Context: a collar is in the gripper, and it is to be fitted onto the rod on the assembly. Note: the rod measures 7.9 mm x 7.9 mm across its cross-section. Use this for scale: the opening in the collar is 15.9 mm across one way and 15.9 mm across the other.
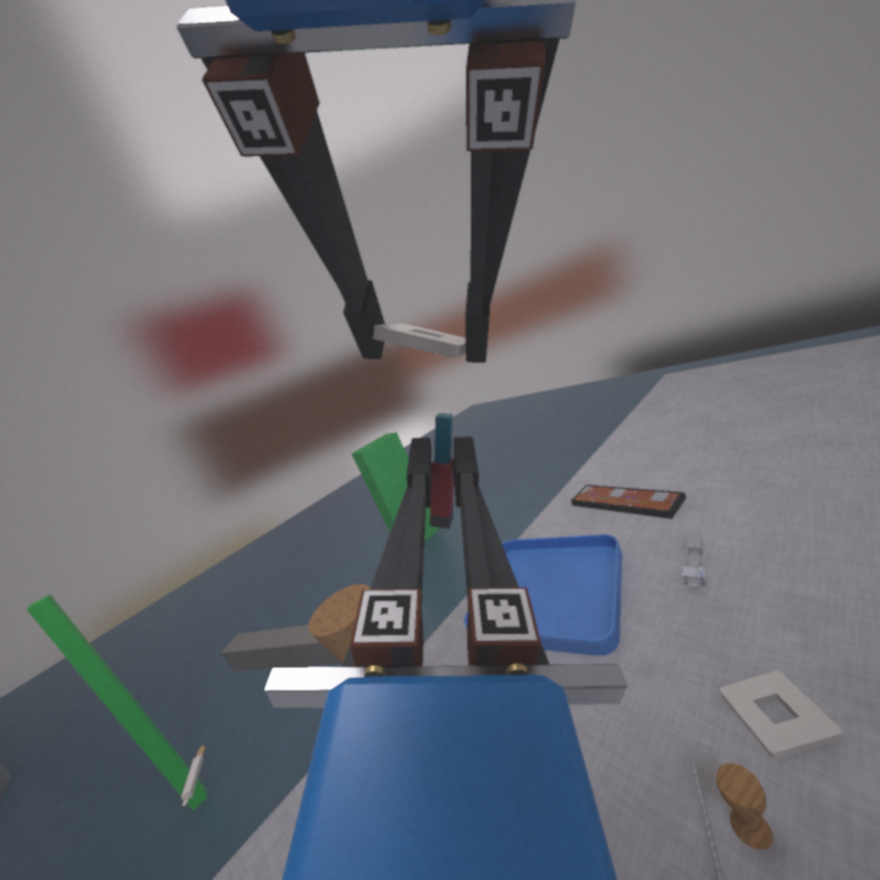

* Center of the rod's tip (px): [444, 415]
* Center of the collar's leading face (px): [425, 344]
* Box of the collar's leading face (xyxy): [371, 333, 470, 358]
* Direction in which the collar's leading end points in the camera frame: [-0.20, 0.91, 0.36]
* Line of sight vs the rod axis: 74 degrees
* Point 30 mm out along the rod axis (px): [445, 356]
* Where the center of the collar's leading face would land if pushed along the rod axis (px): [425, 409]
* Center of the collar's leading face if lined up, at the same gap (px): [445, 347]
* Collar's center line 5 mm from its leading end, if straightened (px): [425, 334]

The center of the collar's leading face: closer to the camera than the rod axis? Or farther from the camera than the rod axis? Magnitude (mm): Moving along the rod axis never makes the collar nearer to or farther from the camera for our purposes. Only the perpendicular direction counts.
Unclear from this view: somewhere between 8.0 mm farther and 18.0 mm farther. A closer look or another angle would help.

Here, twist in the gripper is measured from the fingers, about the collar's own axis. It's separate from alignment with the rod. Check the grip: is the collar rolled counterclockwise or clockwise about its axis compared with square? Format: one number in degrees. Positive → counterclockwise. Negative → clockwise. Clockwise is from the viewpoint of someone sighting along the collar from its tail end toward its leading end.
-6

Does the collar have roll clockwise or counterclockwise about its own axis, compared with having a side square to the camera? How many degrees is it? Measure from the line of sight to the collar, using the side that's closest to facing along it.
14 degrees clockwise

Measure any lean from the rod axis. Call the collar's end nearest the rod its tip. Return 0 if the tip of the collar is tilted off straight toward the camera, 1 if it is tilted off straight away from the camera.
1

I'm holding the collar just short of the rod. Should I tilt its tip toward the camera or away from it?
Toward the camera.

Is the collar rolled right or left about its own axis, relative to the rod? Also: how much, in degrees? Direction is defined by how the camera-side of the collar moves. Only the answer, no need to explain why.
1 degree left

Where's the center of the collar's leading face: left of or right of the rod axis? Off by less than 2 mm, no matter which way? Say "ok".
Left

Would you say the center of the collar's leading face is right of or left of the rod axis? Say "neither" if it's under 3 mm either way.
Left

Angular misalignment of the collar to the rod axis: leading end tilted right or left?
Left

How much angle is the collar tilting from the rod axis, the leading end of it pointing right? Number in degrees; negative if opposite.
-10
